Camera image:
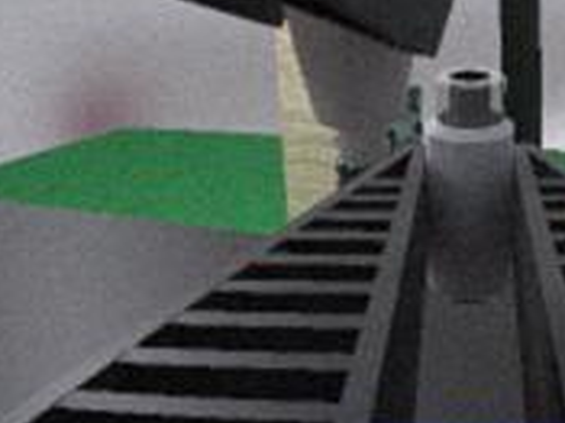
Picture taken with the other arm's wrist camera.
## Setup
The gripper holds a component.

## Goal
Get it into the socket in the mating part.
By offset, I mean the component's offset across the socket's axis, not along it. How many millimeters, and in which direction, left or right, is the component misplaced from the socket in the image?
13.2 mm, left

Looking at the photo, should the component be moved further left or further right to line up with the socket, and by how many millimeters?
Further right, 13.2 mm

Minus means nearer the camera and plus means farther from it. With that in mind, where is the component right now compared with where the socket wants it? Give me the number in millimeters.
-34.9 mm

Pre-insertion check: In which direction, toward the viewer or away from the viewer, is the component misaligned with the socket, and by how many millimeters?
Toward the viewer, 34.9 mm
